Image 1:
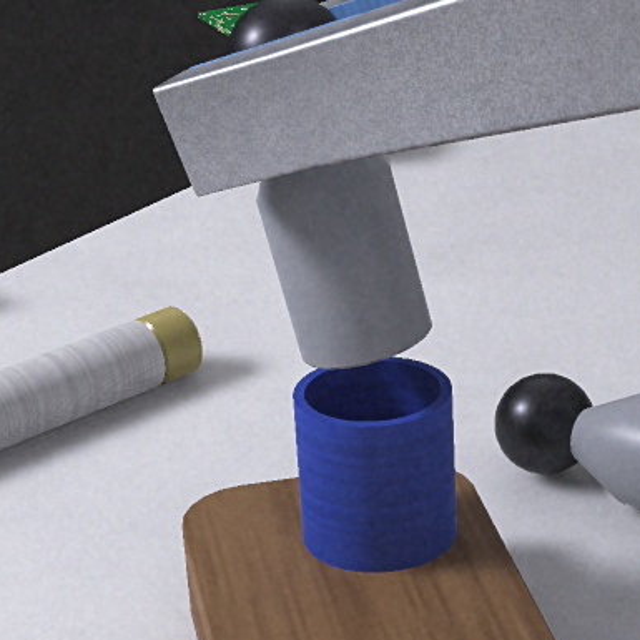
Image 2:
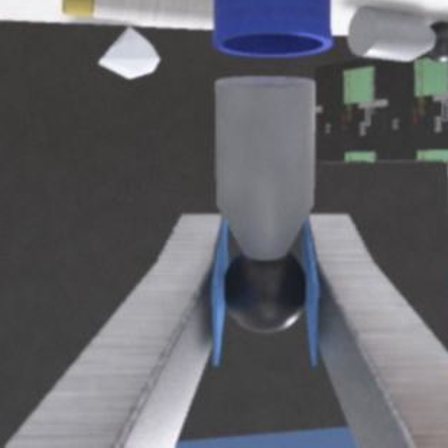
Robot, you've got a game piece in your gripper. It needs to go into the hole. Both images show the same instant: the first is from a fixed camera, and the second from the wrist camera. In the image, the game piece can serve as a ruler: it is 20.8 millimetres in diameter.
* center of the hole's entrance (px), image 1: [372, 390]
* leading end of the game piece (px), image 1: [367, 343]
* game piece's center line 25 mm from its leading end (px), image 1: [325, 190]
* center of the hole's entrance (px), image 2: [272, 45]
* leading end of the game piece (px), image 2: [265, 80]
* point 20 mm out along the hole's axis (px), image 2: [272, 141]
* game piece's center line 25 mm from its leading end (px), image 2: [265, 196]
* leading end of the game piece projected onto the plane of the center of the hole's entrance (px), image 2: [265, 46]
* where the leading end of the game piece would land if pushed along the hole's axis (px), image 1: [370, 385]
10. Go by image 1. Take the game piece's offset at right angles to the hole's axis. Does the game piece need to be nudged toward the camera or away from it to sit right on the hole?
Toward it
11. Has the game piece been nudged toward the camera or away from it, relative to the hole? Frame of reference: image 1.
Away from it
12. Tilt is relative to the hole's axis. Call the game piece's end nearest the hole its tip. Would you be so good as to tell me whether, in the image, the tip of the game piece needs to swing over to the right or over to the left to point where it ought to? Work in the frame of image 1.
It needs to swing 11.9° over to the left.
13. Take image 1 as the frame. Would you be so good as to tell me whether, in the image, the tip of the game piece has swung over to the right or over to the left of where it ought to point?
It has swung 11.9° over to the right.
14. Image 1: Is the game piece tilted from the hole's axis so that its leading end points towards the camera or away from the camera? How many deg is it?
6.4 degrees towards
